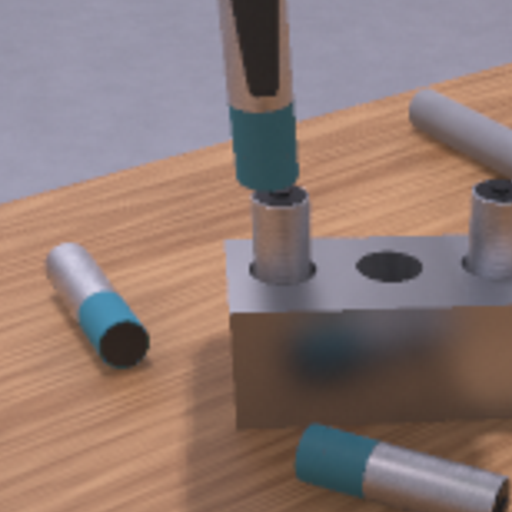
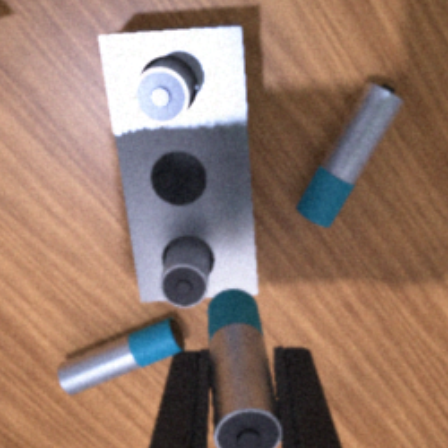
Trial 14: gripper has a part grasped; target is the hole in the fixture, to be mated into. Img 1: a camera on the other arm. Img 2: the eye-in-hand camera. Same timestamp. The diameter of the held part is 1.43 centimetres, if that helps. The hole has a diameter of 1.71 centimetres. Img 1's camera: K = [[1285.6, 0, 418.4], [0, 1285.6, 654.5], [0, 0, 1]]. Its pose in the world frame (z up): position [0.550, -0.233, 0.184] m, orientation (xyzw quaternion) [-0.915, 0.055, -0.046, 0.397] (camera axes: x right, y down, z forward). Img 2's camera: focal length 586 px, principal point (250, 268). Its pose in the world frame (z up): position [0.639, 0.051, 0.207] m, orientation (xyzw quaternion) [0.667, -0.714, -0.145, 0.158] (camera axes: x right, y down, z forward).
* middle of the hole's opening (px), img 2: (178, 178)
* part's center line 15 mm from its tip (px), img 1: (262, 112)
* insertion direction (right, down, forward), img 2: [-0.03, -0.42, 0.91]
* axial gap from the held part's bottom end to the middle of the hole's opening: 29.5 mm
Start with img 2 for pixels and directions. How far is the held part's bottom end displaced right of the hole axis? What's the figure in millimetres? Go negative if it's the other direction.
19.6
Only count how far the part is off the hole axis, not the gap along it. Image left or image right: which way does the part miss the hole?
Image right
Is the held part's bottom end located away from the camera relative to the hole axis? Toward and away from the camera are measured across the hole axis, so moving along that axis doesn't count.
yes
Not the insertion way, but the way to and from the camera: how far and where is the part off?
27.2 mm too far from the camera
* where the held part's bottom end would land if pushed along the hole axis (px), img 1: (272, 296)
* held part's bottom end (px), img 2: (232, 310)
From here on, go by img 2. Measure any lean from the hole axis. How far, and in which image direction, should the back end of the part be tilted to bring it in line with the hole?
4° to the left
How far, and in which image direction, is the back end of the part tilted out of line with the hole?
4° to the right
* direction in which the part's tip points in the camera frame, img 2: [-0.09, -0.46, 0.88]
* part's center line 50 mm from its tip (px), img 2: (248, 436)
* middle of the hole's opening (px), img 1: (389, 266)
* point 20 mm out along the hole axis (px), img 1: (391, 189)
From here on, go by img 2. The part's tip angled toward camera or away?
toward
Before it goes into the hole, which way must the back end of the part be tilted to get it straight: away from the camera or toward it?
The back end must be tilted 2° toward the camera.
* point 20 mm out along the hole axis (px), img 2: (173, 199)
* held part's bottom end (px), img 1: (267, 177)
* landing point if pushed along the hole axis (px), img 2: (232, 266)
